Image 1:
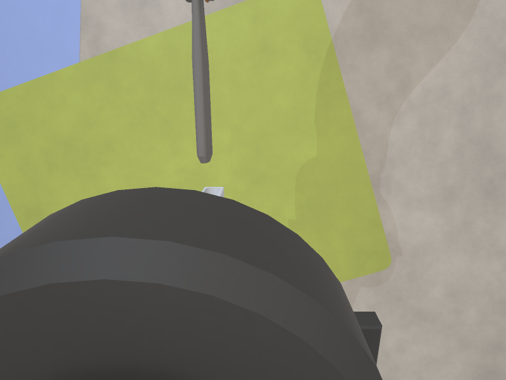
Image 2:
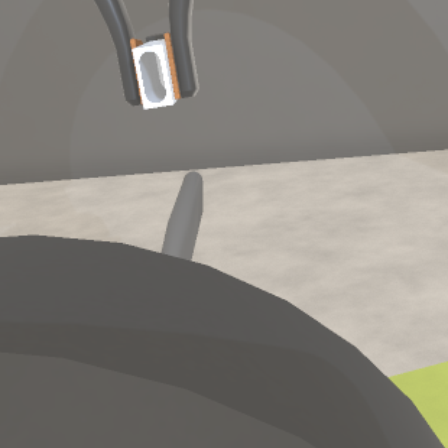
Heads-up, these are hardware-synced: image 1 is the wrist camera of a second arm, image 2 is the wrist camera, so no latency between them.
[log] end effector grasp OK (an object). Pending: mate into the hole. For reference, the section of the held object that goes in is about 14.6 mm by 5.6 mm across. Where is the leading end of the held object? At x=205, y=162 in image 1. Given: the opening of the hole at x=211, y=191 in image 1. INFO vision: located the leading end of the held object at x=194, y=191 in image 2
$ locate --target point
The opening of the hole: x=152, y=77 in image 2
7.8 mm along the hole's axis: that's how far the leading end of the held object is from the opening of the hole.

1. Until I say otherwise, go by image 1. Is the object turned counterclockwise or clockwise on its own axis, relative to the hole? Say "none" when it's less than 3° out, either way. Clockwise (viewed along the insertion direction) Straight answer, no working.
Clockwise
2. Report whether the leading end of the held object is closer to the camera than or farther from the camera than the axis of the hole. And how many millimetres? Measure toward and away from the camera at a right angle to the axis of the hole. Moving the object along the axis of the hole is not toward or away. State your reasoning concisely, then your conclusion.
Leading end at x=205, y=162, hole at x=211, y=191
Gap along the axis ≈ 7.8 mm
Pushed straight in, it lands at x=205, y=176
Its miss has a component of 14.4 px farther from the camera
Scale that way ≈ 0.4 px/mm
Offset = 14.4 / 0.4 = 36.0 mm
So: Farther, 36.0 mm
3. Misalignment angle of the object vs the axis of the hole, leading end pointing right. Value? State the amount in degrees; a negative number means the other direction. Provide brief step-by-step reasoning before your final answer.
Leading end at x=205, y=162
50 mm back along its center line: x=200, y=63
If it were straight, that would be at x=202, y=63
The difference has a component of 1.6 px left
At about 2.01 px/mm, that's 1.6 / 2.01 = 0.8 mm
Its tail end leans asin(0.8 / 50) = 1° that way, so its leading end points right
So: 1
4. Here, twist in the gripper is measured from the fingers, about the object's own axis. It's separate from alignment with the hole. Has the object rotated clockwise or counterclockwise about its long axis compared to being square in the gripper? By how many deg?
0°
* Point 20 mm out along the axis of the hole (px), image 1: x=210, y=145
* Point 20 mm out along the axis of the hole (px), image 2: x=142, y=85
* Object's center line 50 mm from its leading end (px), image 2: x=179, y=243
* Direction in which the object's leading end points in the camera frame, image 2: [0.03, -0.32, 0.95]
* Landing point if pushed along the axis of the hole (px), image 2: x=196, y=185
